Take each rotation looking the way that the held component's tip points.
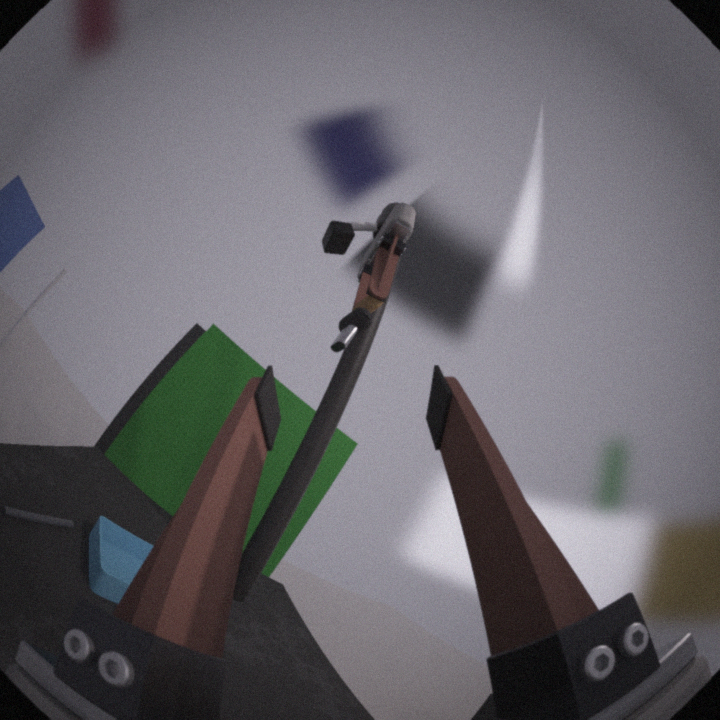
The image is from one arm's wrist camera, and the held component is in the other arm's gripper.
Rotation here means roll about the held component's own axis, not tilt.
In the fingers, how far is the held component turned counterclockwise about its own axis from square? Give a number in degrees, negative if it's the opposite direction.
+14.4

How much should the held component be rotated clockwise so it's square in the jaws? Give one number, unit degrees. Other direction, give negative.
+14.4
